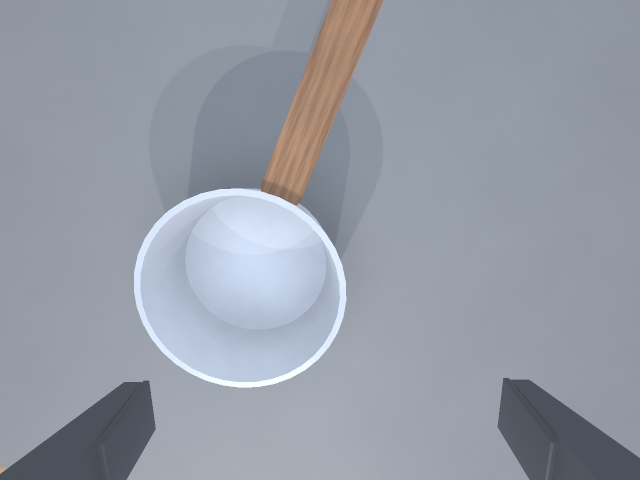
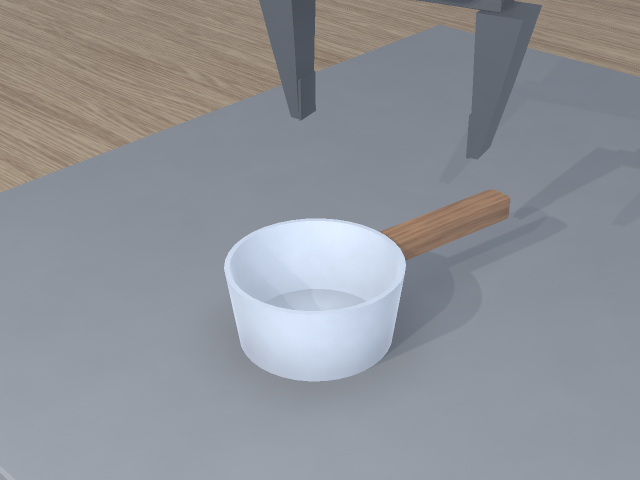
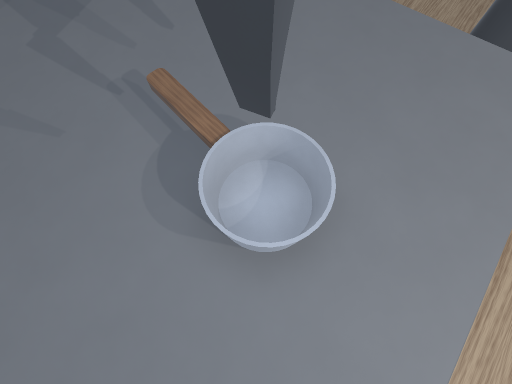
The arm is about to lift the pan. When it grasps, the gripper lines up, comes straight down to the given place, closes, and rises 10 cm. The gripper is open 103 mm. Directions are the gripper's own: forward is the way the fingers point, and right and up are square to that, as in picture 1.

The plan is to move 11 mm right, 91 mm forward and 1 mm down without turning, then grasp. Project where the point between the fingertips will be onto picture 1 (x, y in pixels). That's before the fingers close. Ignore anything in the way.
[345, 292]

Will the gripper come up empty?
Yes.

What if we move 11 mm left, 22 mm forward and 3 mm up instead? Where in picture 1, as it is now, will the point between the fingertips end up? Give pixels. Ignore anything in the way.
[294, 355]

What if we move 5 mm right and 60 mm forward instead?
[335, 315]

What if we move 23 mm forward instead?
[325, 360]

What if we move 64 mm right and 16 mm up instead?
[550, 352]

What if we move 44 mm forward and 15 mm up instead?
[324, 298]

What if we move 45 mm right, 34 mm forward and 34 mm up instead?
[448, 258]

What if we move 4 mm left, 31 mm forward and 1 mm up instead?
[313, 347]

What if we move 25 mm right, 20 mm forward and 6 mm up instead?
[397, 348]
